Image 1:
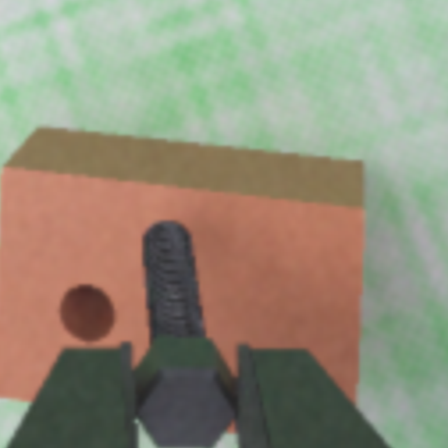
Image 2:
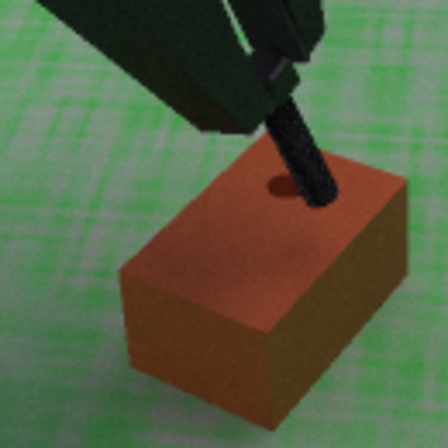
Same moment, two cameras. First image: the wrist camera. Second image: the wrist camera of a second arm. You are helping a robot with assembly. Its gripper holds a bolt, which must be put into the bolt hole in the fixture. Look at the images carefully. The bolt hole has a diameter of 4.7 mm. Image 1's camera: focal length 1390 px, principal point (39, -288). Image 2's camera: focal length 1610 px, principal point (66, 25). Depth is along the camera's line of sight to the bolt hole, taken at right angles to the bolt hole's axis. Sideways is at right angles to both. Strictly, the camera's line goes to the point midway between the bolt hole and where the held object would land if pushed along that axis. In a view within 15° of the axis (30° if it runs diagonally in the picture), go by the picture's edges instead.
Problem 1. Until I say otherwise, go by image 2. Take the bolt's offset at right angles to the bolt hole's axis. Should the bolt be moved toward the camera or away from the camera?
away from the camera
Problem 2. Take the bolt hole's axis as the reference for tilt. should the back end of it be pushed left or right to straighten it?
right
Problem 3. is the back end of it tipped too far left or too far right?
left
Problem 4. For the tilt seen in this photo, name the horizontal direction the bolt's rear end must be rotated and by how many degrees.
Right, 20°
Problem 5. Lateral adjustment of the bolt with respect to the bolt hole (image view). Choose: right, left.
Left
